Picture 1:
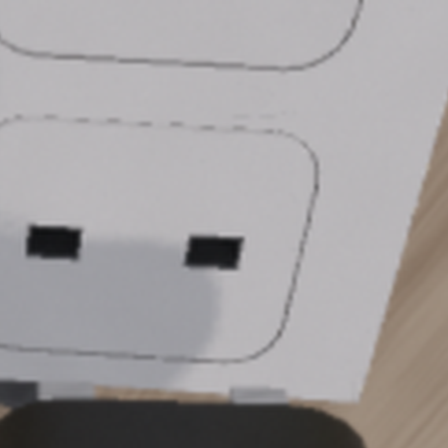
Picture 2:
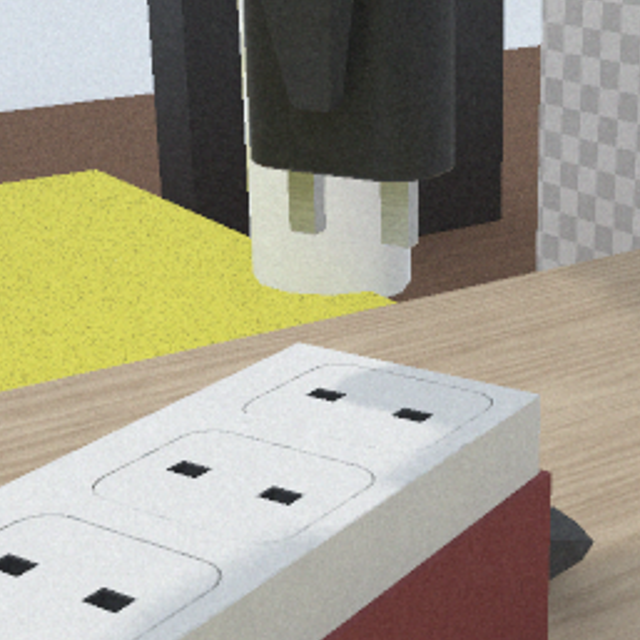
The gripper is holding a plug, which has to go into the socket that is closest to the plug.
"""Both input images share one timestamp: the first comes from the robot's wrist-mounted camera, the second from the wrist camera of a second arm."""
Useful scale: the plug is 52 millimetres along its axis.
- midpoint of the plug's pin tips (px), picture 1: (159, 395)
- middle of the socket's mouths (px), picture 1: (133, 247)
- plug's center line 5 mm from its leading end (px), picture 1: (162, 422)
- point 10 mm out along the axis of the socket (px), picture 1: (136, 286)
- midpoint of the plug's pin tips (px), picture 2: (353, 238)
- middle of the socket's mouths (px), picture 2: (368, 404)
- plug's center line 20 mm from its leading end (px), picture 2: (350, 140)
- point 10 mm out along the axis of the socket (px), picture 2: (367, 360)
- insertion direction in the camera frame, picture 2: [0.02, 0.94, 0.35]
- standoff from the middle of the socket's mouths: 37 mm
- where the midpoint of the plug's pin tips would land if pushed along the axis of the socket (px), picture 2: (357, 406)
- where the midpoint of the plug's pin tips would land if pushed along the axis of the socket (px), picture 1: (145, 234)
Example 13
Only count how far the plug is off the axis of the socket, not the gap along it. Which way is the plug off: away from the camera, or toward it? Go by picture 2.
toward
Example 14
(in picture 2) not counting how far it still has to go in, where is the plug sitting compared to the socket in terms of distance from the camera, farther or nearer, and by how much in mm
nearer, 1 mm
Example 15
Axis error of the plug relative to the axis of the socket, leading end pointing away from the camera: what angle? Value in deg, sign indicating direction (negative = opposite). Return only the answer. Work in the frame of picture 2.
0
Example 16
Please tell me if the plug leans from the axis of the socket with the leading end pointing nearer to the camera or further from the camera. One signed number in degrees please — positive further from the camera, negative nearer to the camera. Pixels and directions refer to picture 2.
0
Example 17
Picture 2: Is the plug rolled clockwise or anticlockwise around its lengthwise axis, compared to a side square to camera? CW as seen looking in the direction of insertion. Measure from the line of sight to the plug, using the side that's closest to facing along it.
clockwise
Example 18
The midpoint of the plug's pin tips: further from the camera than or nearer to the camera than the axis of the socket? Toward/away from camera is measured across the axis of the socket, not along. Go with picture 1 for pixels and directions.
nearer
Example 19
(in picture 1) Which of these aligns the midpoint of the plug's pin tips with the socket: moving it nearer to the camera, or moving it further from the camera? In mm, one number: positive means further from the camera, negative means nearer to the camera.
2
